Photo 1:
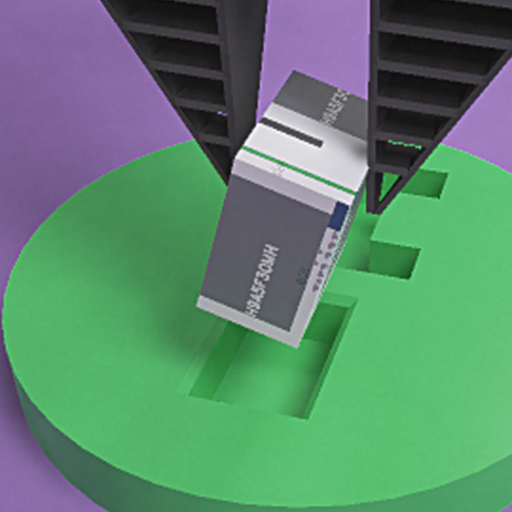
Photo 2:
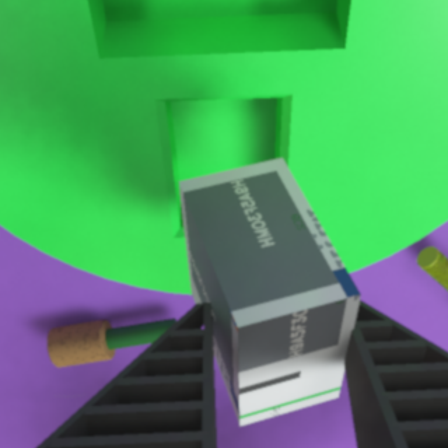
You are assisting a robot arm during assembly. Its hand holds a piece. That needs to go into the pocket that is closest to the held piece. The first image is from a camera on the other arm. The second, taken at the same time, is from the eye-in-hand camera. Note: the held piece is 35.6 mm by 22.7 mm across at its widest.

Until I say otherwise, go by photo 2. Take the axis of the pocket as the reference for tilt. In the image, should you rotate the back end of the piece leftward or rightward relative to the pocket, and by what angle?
Leftward, 16°

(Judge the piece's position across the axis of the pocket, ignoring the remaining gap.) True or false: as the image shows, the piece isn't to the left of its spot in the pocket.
True

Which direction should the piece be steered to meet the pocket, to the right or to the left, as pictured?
It should be steered to the left.

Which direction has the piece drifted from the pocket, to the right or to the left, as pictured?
It has drifted to the right.
